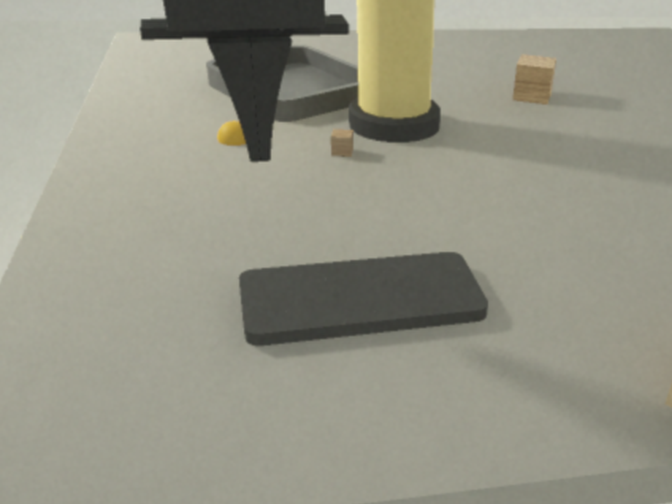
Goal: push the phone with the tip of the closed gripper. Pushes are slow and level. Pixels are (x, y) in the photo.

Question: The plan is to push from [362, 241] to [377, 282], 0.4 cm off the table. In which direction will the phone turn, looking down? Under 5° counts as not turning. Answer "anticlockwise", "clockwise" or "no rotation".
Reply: clockwise
